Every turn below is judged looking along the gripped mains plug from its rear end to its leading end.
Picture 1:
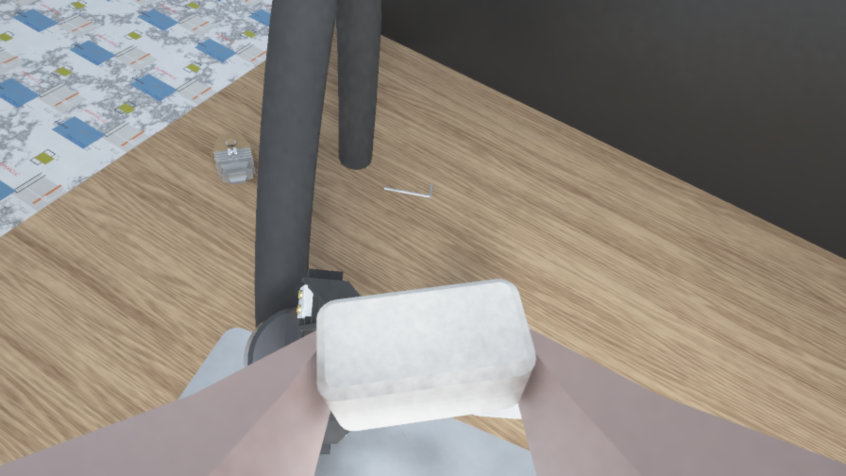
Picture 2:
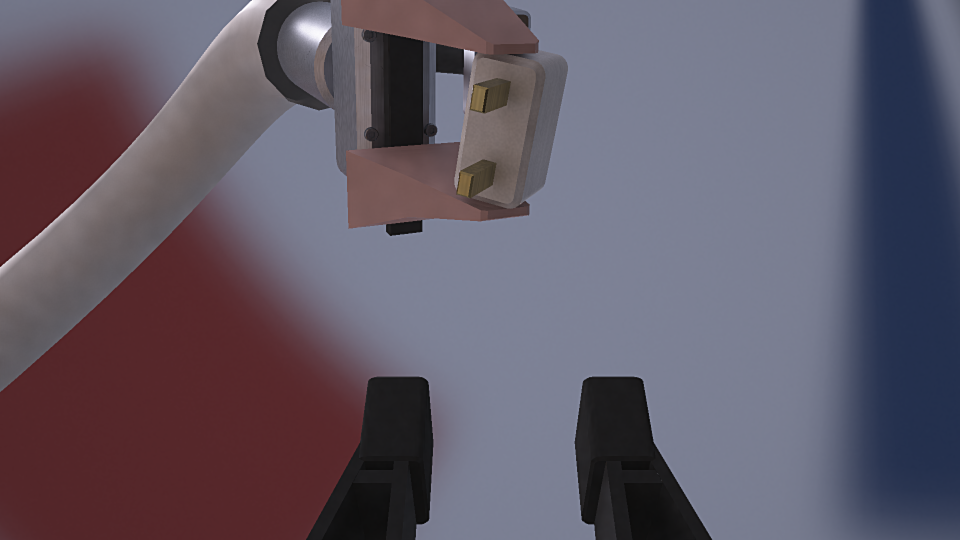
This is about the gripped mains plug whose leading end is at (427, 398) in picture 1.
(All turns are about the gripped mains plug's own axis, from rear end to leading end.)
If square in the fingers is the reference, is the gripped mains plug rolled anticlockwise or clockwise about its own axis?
anticlockwise
